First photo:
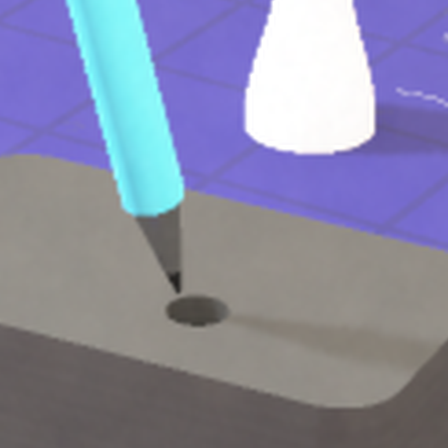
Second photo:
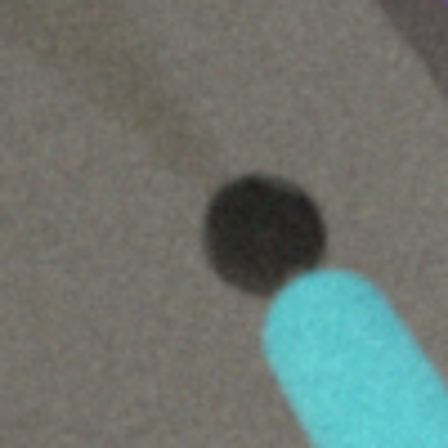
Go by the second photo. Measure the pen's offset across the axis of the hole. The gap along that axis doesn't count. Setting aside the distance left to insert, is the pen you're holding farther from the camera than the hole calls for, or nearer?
Farther

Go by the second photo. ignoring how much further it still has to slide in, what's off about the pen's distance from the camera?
it's too far

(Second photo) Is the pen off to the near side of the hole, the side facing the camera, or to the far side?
far

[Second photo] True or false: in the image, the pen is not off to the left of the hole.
True

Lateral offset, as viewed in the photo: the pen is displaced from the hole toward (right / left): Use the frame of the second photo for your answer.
Right

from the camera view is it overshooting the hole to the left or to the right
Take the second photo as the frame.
to the right

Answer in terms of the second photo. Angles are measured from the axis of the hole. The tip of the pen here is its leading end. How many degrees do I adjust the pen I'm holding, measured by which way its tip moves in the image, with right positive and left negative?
13.5°

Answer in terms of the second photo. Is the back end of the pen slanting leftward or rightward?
It slants rightward.

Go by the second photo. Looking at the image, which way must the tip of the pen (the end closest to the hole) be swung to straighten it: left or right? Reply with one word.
right
